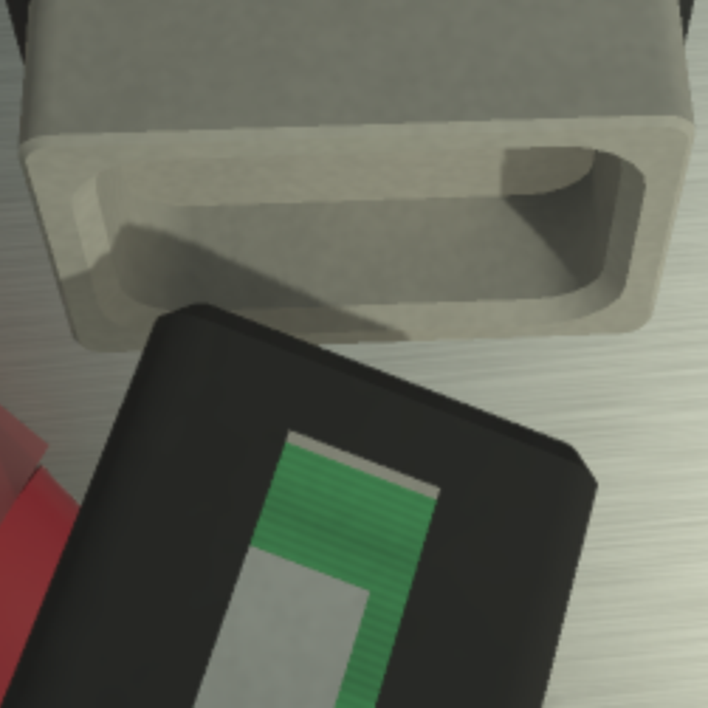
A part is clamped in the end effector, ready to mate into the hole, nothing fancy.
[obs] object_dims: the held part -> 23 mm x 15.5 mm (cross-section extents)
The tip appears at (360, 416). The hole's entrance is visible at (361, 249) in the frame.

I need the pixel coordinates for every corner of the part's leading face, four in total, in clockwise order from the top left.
(194, 298), (582, 448), (510, 522), (157, 386)
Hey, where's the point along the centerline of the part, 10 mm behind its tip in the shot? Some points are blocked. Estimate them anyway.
(298, 604)
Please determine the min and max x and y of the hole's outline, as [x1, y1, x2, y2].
[85, 154, 630, 332]
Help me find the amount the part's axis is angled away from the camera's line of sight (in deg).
68
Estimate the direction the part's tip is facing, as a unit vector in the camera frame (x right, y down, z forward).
[0.28, -0.77, 0.58]
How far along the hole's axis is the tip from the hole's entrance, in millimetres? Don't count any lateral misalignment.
6 mm
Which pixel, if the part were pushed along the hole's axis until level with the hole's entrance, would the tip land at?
(357, 302)
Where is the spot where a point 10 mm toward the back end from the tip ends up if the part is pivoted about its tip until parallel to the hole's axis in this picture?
(366, 614)
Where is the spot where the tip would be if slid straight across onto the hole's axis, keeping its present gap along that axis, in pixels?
(365, 366)
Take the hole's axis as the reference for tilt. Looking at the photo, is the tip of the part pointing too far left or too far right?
It's pointing too far right.
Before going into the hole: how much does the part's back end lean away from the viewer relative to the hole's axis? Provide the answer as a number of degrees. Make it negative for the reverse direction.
-1
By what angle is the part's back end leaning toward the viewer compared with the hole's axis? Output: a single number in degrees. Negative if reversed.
1
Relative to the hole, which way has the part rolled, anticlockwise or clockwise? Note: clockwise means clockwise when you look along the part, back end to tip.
clockwise
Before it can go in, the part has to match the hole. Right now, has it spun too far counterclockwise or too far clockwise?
clockwise
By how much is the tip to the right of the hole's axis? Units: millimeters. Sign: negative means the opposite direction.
0
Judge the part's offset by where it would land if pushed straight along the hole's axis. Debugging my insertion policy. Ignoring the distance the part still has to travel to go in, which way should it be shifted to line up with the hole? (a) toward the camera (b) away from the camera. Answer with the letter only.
a
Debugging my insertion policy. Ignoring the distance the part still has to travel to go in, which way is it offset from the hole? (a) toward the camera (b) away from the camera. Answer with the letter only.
b
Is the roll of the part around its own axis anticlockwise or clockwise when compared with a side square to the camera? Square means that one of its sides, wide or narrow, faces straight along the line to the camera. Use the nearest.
clockwise
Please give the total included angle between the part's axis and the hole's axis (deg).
19
